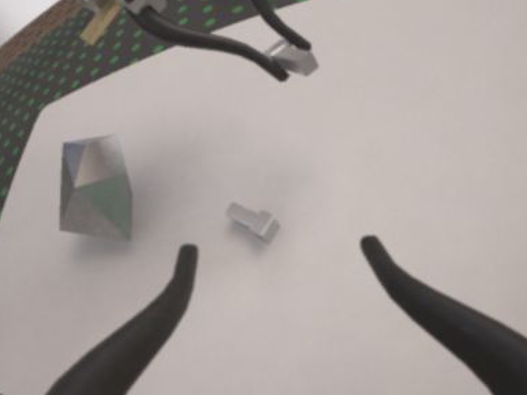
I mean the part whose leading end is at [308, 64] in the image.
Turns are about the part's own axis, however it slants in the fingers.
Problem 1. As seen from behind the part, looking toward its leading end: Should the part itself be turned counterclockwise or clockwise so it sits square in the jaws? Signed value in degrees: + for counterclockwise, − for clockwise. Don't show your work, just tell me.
-15
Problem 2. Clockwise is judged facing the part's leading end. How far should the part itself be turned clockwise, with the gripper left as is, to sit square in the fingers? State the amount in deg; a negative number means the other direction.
-15
